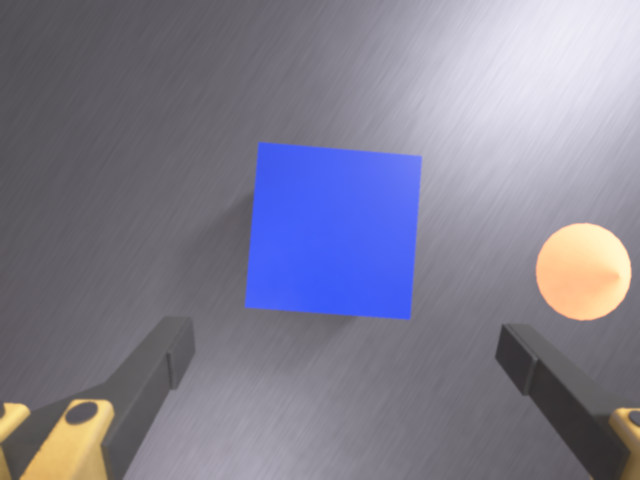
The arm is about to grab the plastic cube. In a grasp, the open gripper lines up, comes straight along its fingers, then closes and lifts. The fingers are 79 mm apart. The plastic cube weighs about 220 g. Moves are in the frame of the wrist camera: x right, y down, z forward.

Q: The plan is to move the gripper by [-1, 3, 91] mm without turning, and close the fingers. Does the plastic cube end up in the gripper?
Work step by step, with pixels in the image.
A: Open fingertips: [254, 294] and [409, 298]
Their height above the table: 15 mm
Way in: clear.
The fingers overlap it by 18 mm from their tips.
Width at the pads: 62 mm
Once gripped, the pads press on it head-on.
Weight: about 220 g
Center of mass: [330, 233]
The pads can hold that.
Answer: Yes.

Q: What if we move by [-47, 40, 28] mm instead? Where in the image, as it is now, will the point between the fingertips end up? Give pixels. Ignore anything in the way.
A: [201, 435]
